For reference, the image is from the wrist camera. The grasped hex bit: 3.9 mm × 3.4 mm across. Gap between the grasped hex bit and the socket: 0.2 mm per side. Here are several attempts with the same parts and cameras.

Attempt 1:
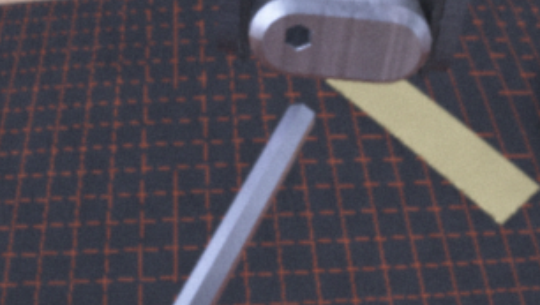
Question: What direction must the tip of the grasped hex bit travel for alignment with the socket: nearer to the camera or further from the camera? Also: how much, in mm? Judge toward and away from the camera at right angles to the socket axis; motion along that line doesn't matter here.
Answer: nearer, 1.2 mm
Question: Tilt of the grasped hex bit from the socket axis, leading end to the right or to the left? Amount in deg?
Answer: right, 24 degrees
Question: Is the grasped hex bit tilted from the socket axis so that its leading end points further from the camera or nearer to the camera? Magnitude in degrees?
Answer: nearer, 7 degrees
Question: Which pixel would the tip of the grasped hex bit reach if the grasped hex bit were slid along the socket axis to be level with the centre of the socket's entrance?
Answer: (297, 44)

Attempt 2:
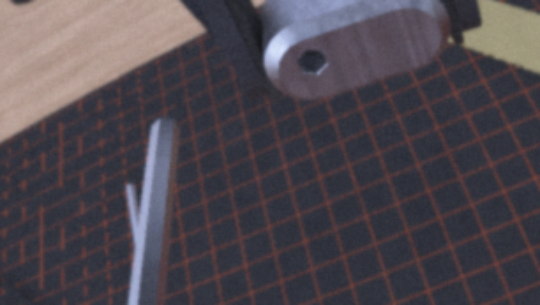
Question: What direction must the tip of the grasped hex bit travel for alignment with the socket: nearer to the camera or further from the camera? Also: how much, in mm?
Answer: nearer, 4.7 mm
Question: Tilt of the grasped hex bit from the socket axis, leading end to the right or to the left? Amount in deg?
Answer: 0 degrees
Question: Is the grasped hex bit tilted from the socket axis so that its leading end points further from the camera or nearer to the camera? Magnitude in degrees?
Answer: 0 degrees
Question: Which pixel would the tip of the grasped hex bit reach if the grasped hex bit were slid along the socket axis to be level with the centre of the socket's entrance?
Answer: (170, 89)

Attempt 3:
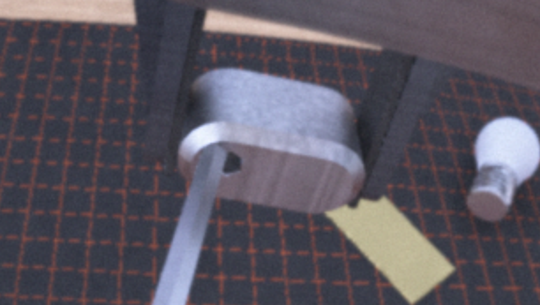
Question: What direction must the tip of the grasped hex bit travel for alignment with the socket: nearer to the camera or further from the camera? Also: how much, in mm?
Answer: further, 1.9 mm
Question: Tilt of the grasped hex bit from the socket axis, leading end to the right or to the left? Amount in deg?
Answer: right, 8 degrees
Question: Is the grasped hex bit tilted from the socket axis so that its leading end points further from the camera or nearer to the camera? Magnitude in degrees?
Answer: further, 3 degrees
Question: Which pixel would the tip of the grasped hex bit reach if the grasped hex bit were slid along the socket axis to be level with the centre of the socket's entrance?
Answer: (214, 152)

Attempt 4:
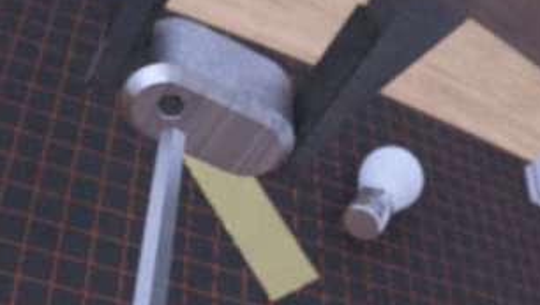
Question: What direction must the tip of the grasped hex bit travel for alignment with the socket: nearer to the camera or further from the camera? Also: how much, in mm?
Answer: nearer, 0.4 mm
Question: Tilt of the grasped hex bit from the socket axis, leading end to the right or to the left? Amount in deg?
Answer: 0 degrees
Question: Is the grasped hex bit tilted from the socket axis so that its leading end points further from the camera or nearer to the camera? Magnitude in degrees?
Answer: 0 degrees
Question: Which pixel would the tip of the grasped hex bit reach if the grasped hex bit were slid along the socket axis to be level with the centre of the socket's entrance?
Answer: (177, 109)

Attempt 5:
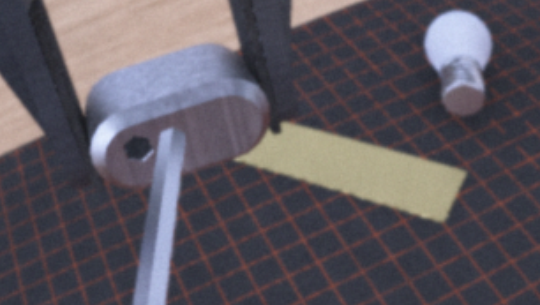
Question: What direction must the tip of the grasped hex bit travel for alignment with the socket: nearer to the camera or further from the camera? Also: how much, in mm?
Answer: further, 2.8 mm
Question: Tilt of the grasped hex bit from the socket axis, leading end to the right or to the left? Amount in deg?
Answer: right, 17 degrees
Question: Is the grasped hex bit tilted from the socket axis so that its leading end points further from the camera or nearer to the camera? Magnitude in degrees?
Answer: nearer, 5 degrees
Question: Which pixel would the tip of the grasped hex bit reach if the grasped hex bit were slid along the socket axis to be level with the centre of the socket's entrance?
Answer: (167, 121)

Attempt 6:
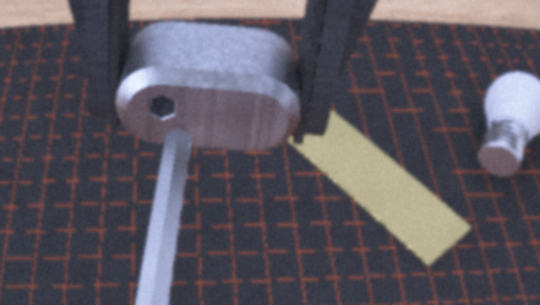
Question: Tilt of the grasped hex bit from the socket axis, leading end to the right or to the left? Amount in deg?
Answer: right, 1 degree
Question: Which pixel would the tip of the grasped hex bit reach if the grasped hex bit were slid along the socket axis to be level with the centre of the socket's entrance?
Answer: (182, 108)

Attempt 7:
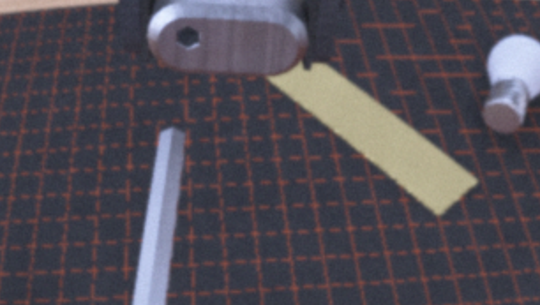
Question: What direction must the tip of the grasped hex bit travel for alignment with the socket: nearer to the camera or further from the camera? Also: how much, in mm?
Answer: 0.0 mm
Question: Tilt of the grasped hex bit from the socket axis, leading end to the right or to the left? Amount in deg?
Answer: 0 degrees
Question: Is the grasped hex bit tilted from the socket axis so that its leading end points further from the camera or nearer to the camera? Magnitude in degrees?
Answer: 0 degrees
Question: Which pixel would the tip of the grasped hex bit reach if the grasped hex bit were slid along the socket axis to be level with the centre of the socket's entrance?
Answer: (188, 37)

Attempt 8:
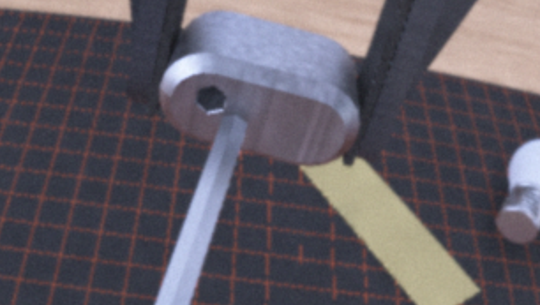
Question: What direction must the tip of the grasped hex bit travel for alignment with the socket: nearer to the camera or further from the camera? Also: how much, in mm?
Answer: nearer, 2.7 mm
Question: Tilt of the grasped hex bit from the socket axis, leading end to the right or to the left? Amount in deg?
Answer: right, 4 degrees
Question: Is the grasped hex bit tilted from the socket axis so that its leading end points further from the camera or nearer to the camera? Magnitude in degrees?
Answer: nearer, 9 degrees
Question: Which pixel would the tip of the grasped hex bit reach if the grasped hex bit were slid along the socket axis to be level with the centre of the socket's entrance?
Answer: (235, 122)
